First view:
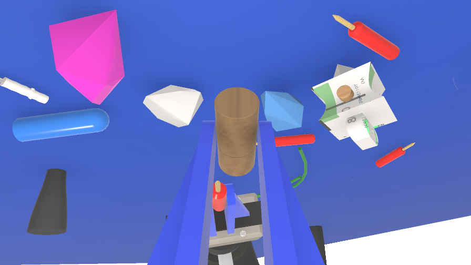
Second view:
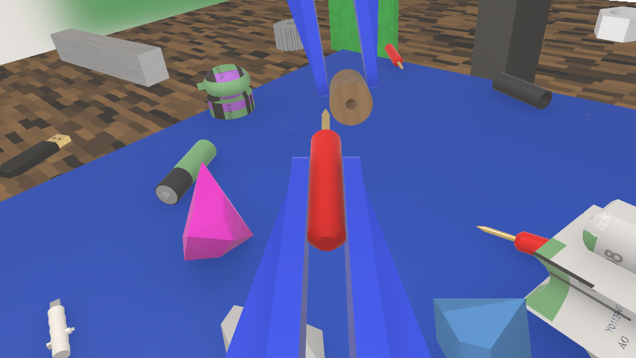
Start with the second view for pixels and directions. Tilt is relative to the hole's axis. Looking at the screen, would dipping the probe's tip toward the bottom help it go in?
Yes
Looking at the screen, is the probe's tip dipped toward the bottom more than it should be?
No
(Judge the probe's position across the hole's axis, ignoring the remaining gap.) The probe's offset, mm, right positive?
-8.9 mm
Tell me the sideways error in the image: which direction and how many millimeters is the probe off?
Left, 8.9 mm
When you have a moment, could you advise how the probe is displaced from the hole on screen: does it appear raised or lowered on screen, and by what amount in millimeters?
Raised, 0.9 mm
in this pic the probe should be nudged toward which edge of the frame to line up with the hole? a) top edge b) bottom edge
b
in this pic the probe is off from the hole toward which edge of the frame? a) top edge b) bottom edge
a
